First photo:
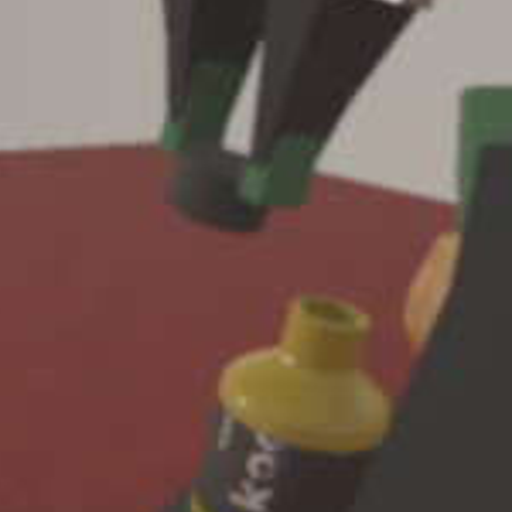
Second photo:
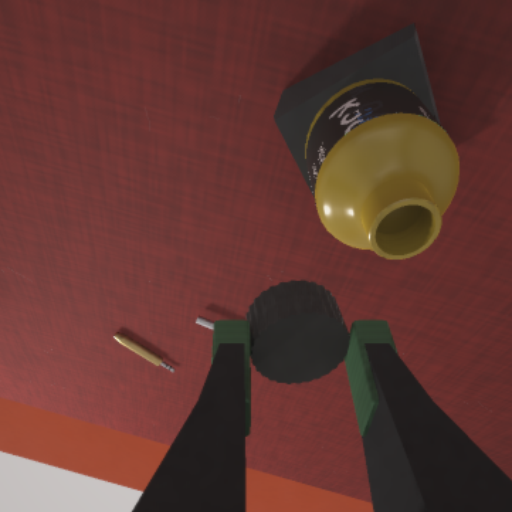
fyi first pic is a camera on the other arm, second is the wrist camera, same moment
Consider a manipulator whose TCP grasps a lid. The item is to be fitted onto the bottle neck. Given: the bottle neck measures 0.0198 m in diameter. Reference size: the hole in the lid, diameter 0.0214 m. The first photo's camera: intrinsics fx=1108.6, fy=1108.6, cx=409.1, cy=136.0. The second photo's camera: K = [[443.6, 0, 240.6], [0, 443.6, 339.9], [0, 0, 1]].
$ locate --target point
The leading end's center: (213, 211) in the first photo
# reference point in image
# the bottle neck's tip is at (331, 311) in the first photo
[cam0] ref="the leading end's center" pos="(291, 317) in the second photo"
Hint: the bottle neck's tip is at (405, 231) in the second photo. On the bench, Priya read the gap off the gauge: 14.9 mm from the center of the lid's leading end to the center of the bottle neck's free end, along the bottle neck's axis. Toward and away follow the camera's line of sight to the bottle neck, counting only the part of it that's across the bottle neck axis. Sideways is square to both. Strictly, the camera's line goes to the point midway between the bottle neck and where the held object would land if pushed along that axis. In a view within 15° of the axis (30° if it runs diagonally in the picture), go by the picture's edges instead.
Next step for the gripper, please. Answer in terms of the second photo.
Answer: Swing the lid's tail end 6 deg to the left, pivoting on its leading end. Move the lid 35.9 mm to the right and 6.4 mm nearer to the camera. Then push it straight on.
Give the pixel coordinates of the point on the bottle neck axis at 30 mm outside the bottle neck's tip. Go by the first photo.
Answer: (362, 199)
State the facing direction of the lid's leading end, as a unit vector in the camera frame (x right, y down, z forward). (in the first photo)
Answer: [-0.36, 0.91, 0.19]
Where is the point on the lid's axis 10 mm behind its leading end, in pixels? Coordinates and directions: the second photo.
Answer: (298, 341)
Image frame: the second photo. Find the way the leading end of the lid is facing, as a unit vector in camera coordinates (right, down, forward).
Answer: [-0.09, -0.69, 0.72]
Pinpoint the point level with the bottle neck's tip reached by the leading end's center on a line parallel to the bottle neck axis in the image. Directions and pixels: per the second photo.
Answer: (287, 284)
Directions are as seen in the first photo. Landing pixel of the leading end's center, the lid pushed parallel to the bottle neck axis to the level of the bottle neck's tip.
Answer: (199, 265)
